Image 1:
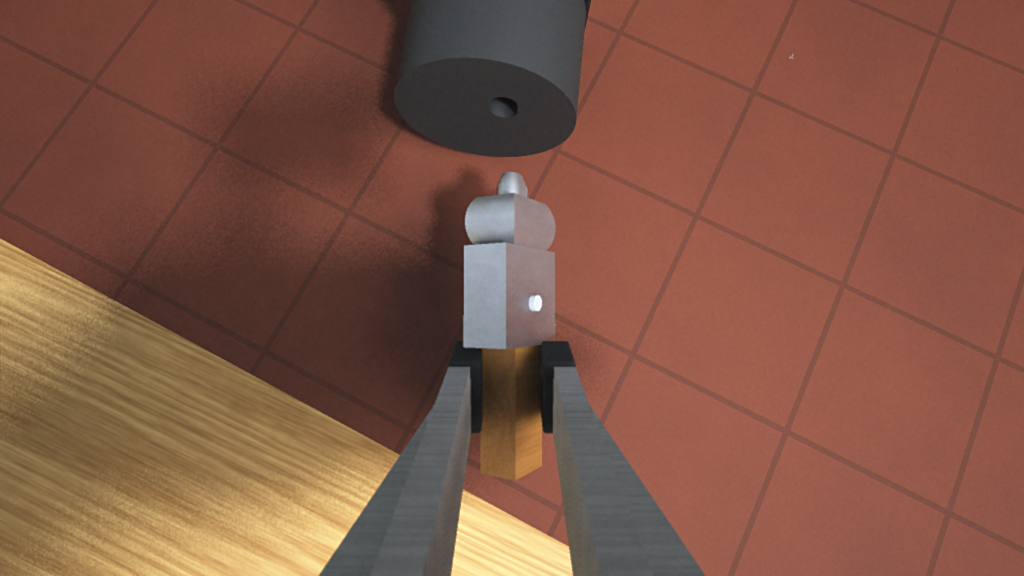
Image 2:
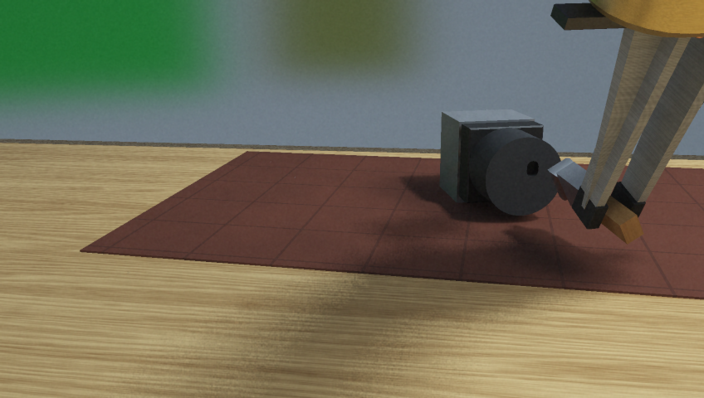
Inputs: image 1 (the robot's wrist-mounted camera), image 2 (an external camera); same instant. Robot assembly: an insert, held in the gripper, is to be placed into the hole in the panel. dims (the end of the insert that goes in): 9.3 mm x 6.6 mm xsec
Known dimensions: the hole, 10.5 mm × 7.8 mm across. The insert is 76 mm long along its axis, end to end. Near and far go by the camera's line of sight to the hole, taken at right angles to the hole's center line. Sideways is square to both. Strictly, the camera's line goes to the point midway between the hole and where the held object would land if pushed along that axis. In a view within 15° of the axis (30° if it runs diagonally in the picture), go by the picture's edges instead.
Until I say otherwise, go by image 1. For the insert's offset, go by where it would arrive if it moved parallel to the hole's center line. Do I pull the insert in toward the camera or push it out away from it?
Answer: Push it out away from the camera, 4.4 mm.
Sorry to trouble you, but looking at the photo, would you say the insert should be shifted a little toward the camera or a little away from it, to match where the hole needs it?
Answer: away
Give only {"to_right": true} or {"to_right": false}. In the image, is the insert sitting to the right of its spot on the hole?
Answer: {"to_right": true}
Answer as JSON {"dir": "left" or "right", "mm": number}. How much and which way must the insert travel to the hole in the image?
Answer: {"dir": "left", "mm": 4.4}
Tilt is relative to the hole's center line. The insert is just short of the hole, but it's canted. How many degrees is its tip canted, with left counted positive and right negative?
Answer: +6.7°
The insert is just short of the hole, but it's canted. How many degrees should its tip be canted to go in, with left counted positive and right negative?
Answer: -6.7°
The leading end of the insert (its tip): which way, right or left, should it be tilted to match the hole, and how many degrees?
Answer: Right, 6.7°
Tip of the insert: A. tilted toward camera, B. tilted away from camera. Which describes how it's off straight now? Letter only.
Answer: A
